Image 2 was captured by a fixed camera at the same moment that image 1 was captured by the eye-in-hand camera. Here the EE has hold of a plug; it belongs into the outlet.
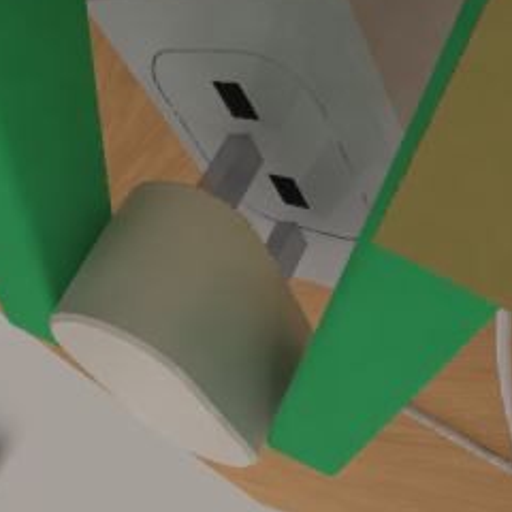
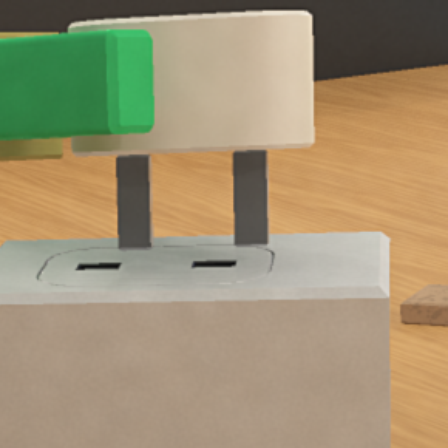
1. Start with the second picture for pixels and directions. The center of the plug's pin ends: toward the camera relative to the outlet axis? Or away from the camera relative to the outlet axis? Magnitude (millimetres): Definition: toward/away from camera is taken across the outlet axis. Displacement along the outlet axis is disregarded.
Toward, 0.4 mm
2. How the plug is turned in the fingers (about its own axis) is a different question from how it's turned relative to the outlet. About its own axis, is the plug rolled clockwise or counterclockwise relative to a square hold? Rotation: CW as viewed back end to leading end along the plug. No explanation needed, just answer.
Counterclockwise
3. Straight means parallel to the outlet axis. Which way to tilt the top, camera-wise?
Toward the camera.
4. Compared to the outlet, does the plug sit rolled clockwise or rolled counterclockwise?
Clockwise
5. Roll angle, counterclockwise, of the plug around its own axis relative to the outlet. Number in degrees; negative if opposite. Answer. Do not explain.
-1.8
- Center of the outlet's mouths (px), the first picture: (263, 148)
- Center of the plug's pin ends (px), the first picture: (272, 189)
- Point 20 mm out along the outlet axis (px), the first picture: (197, 235)
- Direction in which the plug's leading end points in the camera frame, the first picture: [0.43, -0.87, 0.24]
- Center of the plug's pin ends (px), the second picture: (193, 248)
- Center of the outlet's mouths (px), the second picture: (156, 265)
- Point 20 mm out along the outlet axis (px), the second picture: (152, 161)
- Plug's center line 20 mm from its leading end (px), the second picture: (191, 142)
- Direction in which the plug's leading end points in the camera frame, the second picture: [0.04, 0.99, 0.12]
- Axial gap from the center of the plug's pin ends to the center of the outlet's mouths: 3.0 mm
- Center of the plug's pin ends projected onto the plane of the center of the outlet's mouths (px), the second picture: (194, 263)
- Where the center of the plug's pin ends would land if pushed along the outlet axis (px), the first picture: (281, 177)
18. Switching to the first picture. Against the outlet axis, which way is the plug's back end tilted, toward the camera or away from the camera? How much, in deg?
Toward, 7.1°
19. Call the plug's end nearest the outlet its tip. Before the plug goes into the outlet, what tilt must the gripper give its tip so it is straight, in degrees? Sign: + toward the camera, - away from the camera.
+7.1°
